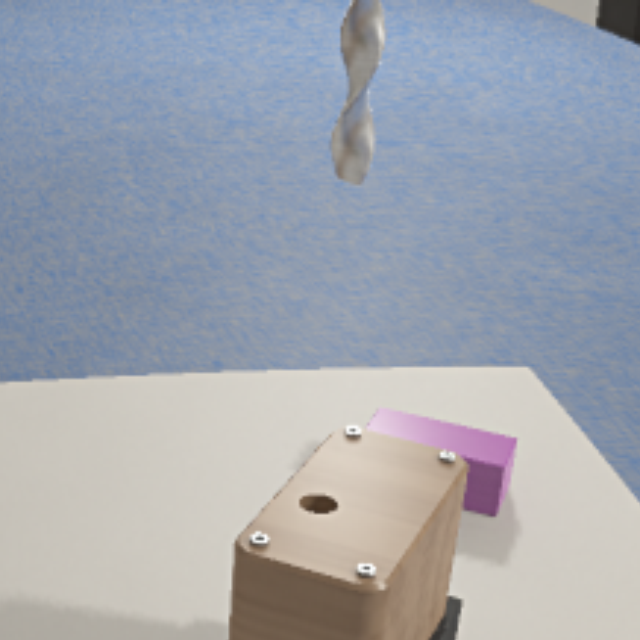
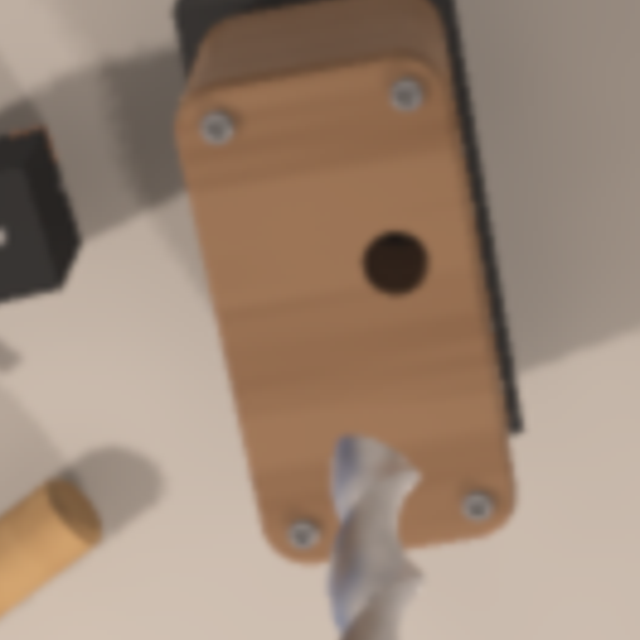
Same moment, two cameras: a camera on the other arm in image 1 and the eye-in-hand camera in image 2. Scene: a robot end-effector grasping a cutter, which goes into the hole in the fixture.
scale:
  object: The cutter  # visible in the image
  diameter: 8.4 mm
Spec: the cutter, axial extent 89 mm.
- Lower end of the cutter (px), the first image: [349, 179]
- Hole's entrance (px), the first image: [318, 503]
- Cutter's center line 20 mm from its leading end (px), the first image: [358, 78]
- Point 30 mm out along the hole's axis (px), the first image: [330, 379]
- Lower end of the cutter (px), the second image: [375, 460]
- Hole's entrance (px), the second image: [396, 263]
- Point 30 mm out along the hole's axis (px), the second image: [397, 340]
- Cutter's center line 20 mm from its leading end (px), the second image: [376, 555]
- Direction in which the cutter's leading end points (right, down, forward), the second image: [-0.01, -0.45, 0.89]
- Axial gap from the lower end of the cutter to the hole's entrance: 75.1 mm
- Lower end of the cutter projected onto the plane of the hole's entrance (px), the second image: [376, 236]
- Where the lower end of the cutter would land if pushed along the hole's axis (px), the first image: [319, 513]
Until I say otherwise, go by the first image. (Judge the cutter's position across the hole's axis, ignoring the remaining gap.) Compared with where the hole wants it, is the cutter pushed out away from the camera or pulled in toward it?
Pulled in
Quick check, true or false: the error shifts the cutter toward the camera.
True
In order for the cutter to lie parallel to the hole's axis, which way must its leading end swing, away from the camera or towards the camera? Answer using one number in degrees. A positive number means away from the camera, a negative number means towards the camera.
2
